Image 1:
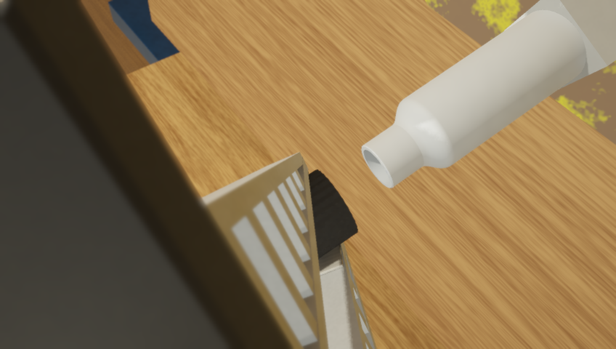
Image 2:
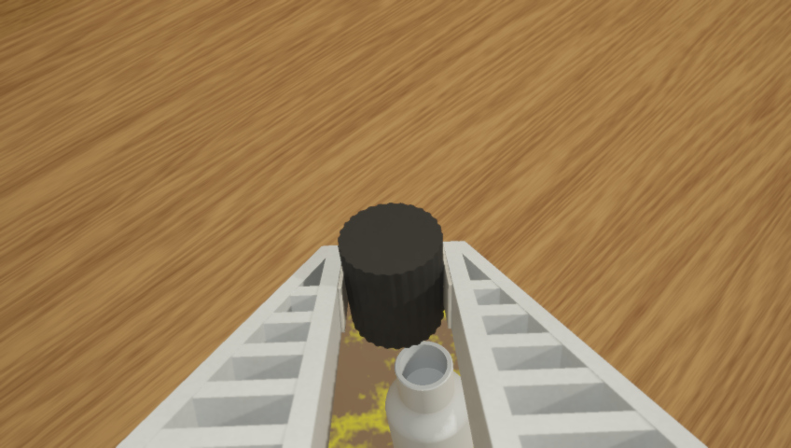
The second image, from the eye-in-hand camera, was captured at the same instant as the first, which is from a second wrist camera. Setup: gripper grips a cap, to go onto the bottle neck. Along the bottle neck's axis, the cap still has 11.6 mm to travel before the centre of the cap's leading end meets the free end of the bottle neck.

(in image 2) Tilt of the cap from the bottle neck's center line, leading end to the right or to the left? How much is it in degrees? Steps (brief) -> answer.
Leading end at (397, 310)
20 mm back along its center line: (390, 239)
If it were straight, that would be at (386, 239)
The difference has a component of 4.0 px to the right
At about 5.58 px/mm, that's 4.0 / 5.58 = 0.7 mm
Its tail end leans asin(0.7 / 20) = 2° that way, so its leading end points to the left
Answer: left, 2°
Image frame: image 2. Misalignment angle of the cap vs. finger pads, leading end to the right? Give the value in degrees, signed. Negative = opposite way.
3
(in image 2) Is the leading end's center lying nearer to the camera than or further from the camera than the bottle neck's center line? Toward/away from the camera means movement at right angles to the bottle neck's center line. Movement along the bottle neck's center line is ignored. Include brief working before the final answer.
Image 2: leading end at (397, 310), bottle neck at (423, 364)
Image 1: leading end at (336, 201), bottle neck at (376, 167)
Let g be the gap along the axis, d the offset away from image 2's camera, and s the offset to the right in image 2
s ≈ -3.6 mm
In image 2 it looks 11.1 mm out along the axis: 0.57 g + 0.82 d + 0.02 s = 11.1
In image 1 it looks 12.9 mm out along the axis: 0.97 g + 0.24 d - 0.1 s = 12.9
Solving: g = 11.5 mm, d = 5.6 mm
Answer: further
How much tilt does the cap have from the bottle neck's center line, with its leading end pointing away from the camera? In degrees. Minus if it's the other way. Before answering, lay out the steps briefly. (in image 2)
Leading end at (397, 310)
20 mm back along its center line: (390, 239)
If it were straight, that would be at (386, 239)
The difference has a component of 0.9 px nearer to the camera
At about 3.79 px/mm, that's 0.9 / 3.79 = 0.2 mm
Its tail end leans asin(0.2 / 20) = 1° that way, so its leading end points further from the camera
Answer: 1
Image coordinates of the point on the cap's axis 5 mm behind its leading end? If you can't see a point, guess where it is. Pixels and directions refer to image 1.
(319, 211)
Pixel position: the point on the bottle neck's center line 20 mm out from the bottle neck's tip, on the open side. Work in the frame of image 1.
(307, 215)
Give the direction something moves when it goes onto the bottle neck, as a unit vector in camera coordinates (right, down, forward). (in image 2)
[0.10, 0.73, 0.67]
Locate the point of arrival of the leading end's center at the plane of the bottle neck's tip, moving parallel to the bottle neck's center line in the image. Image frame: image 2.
(403, 345)
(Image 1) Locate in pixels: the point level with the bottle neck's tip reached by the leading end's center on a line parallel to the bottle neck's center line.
(373, 175)
